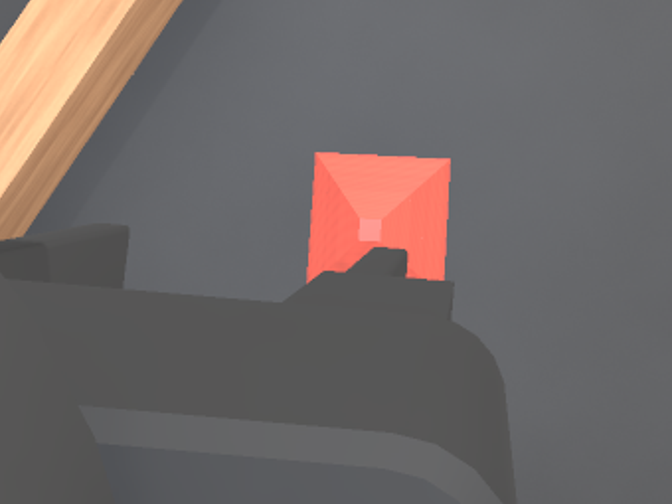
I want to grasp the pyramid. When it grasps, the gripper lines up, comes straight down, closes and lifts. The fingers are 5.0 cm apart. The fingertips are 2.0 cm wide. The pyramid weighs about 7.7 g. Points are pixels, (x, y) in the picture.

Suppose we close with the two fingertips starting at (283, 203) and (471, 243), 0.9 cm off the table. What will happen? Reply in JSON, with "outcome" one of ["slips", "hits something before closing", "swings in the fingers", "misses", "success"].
{"outcome": "slips"}
